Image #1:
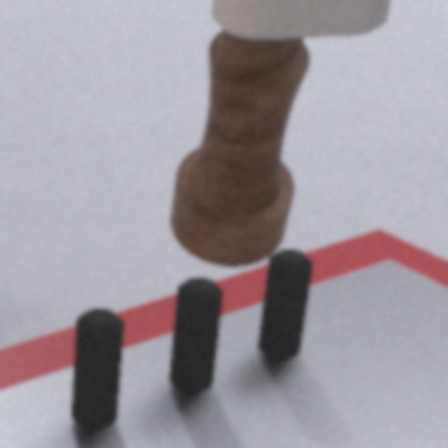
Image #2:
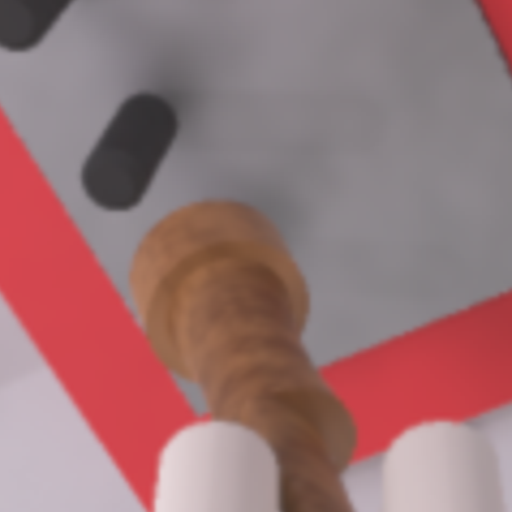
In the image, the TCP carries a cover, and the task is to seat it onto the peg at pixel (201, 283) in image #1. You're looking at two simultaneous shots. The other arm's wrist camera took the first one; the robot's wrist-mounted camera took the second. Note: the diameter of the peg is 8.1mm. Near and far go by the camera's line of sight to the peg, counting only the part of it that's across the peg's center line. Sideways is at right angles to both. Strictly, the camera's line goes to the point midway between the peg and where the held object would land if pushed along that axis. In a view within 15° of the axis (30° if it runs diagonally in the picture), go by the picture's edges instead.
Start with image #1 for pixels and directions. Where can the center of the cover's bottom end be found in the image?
x=227, y=224

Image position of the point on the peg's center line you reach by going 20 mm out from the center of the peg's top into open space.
x=212, y=176

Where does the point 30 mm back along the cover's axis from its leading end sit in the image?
x=254, y=78

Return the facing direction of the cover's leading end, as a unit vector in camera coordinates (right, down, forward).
[0.01, 0.63, 0.78]

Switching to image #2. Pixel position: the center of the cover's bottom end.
x=209, y=271

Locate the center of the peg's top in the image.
x=111, y=185

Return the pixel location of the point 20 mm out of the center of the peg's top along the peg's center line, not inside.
x=68, y=259

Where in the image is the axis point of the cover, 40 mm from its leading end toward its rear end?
x=304, y=483

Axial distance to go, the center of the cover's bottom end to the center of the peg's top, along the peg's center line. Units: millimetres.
18.2 mm

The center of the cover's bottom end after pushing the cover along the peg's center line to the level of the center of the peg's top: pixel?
x=238, y=202

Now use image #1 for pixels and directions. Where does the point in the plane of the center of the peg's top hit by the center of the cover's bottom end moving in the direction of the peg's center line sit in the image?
x=215, y=327

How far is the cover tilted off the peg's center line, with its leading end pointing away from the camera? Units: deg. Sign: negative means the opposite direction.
24

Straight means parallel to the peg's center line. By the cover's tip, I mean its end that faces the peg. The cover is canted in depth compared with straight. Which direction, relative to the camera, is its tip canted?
Away from the camera

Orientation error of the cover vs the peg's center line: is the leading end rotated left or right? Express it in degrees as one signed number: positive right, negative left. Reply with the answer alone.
-3

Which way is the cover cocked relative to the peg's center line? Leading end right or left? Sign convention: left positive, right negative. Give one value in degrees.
3

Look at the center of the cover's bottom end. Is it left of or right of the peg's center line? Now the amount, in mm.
right, 3.1 mm

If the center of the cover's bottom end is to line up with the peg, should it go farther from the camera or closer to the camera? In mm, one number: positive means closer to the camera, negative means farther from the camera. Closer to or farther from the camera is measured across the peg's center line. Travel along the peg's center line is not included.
-15.0

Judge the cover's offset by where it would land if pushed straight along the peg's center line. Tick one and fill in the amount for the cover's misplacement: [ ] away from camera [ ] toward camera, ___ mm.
Toward camera, 15.0 mm
